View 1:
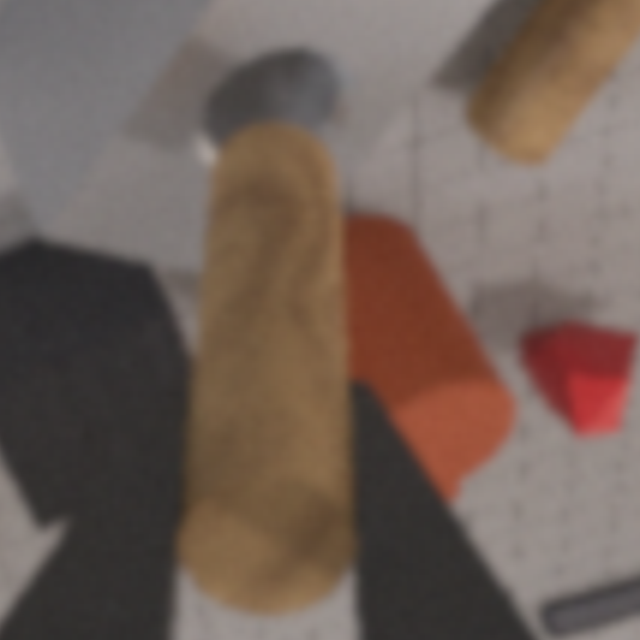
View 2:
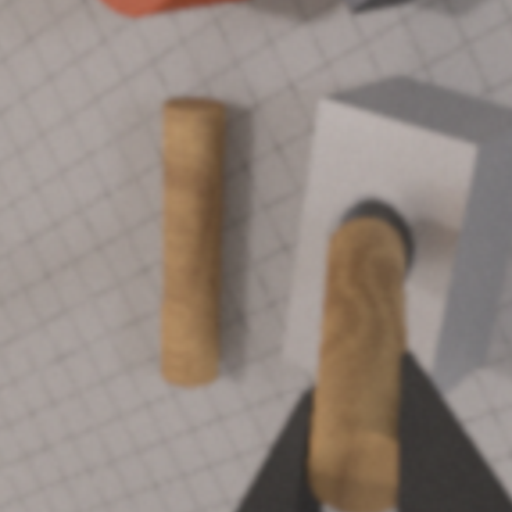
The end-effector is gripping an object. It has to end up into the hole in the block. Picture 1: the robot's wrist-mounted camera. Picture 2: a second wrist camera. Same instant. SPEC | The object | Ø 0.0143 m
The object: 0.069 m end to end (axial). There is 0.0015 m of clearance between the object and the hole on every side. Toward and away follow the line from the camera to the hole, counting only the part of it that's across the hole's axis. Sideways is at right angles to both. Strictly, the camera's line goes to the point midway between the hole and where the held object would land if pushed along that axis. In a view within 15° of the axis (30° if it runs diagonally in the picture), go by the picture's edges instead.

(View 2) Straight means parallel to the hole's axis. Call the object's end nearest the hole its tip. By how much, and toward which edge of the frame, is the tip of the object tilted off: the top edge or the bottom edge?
22° toward the top edge
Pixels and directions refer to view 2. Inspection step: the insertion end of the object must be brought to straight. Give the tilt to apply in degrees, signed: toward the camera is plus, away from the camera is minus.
20°
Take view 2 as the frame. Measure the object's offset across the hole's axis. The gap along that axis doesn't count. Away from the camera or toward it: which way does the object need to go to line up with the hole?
away
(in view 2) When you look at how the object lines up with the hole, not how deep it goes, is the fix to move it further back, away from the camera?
Yes
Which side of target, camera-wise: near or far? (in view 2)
Near.
